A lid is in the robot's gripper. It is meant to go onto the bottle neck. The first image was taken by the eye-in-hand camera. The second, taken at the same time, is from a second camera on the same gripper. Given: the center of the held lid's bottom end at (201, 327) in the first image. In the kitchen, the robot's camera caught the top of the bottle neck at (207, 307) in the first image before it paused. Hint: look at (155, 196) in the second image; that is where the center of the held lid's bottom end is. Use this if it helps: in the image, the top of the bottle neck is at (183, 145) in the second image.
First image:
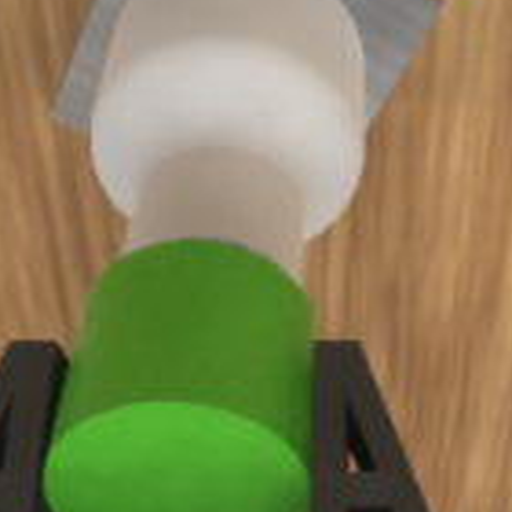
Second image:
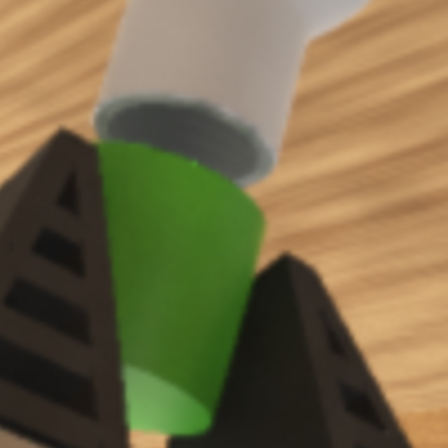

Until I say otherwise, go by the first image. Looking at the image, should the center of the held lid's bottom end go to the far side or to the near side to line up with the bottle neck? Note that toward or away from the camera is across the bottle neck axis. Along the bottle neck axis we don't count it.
Far side

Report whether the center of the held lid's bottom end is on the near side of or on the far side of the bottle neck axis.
Near side
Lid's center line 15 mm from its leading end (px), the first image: (184, 455)
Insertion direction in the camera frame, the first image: [0.00, -0.70, 0.71]
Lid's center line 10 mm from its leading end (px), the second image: (124, 296)
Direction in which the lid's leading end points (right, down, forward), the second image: [0.28, -0.90, 0.34]
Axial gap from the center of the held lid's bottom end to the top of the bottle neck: 5 mm
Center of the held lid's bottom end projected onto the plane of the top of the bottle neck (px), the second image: (168, 150)
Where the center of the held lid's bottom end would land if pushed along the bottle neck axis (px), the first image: (206, 290)
